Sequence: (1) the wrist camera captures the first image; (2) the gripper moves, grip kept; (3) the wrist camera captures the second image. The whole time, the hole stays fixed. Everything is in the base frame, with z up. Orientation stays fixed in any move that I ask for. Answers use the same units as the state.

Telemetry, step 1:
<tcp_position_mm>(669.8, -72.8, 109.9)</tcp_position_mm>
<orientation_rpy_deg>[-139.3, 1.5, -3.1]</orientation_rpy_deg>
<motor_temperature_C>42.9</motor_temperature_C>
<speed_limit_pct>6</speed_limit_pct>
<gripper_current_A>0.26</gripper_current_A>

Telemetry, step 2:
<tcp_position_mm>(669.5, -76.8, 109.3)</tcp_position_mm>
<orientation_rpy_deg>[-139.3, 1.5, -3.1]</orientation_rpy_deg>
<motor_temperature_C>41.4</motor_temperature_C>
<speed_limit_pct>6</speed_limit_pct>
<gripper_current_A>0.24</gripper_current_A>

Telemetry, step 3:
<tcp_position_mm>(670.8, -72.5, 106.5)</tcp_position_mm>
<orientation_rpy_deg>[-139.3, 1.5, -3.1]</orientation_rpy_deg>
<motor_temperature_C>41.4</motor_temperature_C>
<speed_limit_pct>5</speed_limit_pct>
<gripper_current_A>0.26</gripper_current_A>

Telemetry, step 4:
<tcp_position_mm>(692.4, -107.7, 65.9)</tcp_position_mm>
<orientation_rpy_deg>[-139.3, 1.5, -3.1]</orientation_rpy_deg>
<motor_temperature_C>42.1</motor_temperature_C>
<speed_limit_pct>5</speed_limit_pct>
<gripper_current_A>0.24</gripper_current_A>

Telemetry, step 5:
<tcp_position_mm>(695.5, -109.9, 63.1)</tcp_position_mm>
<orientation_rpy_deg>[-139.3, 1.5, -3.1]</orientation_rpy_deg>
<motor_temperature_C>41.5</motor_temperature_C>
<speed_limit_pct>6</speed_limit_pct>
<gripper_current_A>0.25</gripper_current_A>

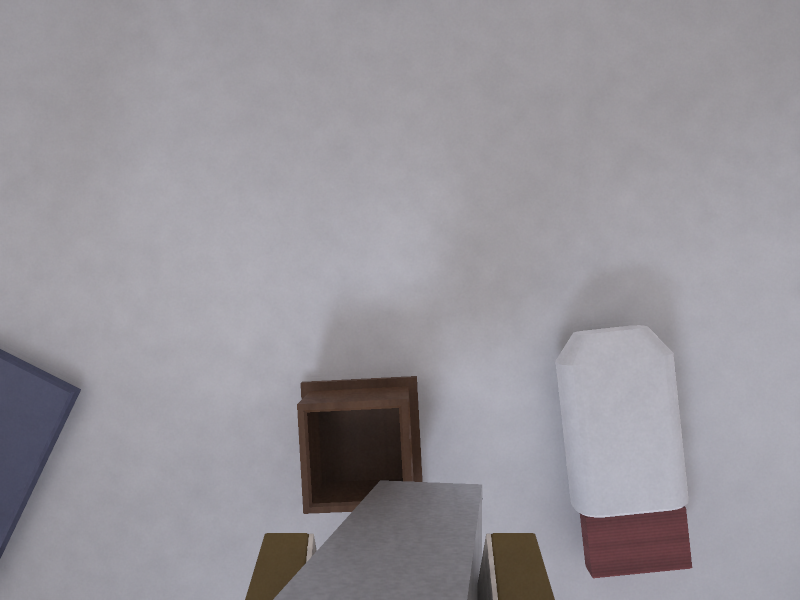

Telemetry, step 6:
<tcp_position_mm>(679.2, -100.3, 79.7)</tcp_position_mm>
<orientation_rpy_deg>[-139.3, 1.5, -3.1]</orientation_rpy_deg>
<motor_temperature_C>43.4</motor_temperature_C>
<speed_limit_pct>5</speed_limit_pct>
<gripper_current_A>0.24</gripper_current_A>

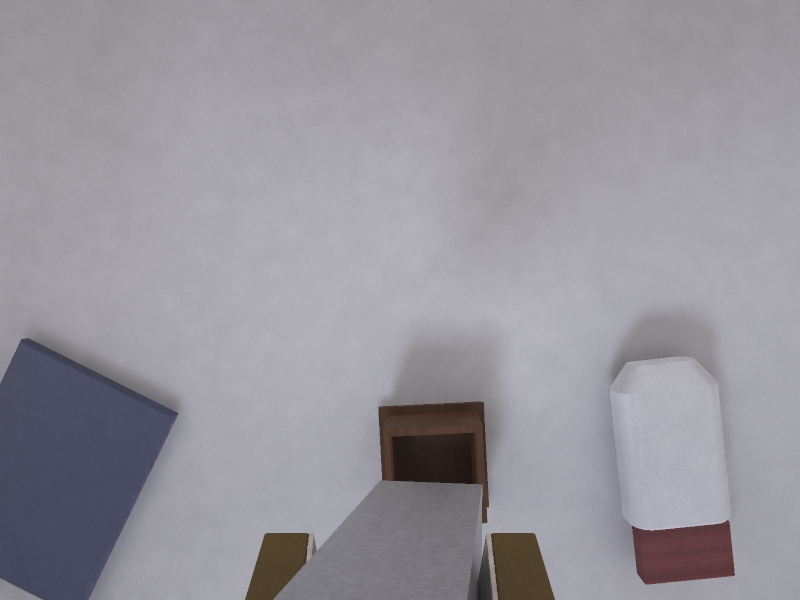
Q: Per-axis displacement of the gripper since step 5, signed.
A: (-16.3, 9.6, 16.6)
